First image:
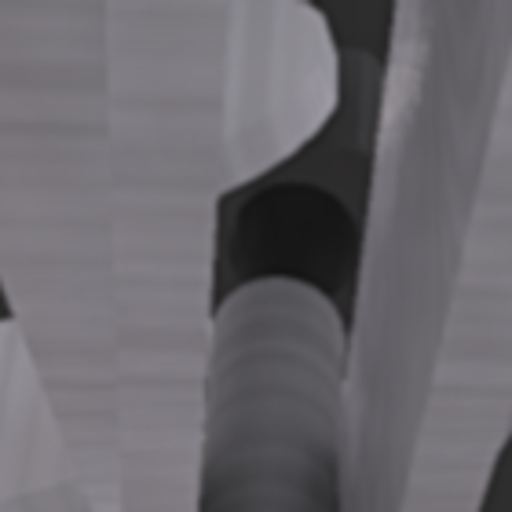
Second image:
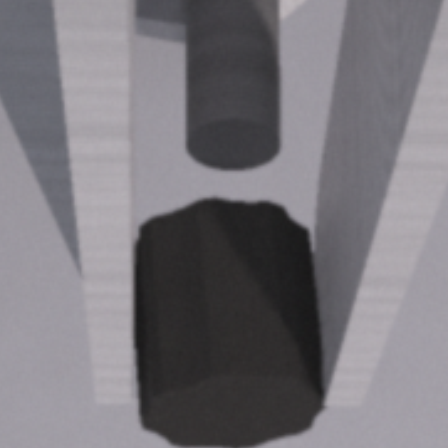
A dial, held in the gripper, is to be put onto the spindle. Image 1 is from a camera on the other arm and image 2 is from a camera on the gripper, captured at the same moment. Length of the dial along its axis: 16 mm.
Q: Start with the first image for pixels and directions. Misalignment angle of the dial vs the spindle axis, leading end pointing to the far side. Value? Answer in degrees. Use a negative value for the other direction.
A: -4.3
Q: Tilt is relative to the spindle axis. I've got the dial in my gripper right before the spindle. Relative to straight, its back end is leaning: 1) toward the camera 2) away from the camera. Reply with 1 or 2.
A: 2
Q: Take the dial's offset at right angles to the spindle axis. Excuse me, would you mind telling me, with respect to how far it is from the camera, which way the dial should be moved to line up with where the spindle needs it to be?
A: Farther from the camera
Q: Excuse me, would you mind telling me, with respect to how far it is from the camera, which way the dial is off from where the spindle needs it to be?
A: Too near the camera
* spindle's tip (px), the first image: (277, 338)
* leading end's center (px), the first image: (293, 246)
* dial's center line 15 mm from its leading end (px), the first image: (301, 154)
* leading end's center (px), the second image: (218, 242)
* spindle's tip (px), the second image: (233, 145)
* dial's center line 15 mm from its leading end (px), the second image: (232, 398)
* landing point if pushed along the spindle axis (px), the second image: (218, 153)
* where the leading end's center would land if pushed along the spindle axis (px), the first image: (290, 315)
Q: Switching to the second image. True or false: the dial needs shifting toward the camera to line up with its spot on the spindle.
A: True
